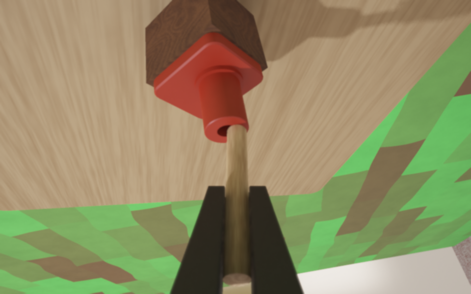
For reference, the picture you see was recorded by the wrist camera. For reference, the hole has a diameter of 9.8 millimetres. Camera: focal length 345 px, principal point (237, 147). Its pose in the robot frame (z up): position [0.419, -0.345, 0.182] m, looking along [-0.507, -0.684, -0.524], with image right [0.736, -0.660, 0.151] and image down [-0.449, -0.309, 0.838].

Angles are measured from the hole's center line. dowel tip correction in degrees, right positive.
-7
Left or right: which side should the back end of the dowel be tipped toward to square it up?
Right
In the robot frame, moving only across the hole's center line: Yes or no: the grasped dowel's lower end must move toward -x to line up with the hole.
Yes
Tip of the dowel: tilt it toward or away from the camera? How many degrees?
Toward, 15°
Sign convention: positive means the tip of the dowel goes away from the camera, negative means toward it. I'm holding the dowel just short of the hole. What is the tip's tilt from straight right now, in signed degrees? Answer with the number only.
15
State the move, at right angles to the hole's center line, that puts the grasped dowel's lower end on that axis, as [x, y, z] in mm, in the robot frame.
[-3.6, 3.1, 0.0]
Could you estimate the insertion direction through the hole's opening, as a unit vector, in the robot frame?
[0.00, 0.00, -1.00]
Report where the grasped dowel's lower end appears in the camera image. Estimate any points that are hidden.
(237, 132)
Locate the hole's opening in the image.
(226, 130)
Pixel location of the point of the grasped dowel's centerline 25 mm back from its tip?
(237, 169)
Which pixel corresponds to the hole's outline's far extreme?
(228, 136)
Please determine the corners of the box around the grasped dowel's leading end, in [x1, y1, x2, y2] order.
[227, 124, 246, 139]
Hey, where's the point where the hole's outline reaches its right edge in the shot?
(236, 129)
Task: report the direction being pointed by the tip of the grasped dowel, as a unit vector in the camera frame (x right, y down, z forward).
[0.00, -0.69, 0.72]
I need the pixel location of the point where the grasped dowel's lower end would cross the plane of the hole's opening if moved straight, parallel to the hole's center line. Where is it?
(236, 129)
